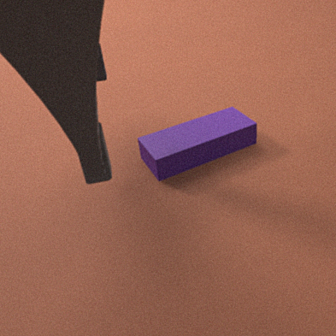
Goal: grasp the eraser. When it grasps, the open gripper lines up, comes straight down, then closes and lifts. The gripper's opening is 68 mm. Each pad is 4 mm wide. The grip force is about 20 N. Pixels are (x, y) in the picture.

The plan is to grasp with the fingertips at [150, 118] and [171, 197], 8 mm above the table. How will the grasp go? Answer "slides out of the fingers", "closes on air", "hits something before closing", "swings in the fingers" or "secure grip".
secure grip
